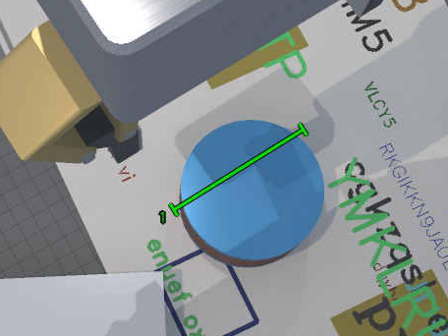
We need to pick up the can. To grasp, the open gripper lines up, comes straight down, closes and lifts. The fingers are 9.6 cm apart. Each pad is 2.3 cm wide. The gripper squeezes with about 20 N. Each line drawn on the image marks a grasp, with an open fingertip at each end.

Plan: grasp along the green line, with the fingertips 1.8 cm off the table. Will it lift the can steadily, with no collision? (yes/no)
yes
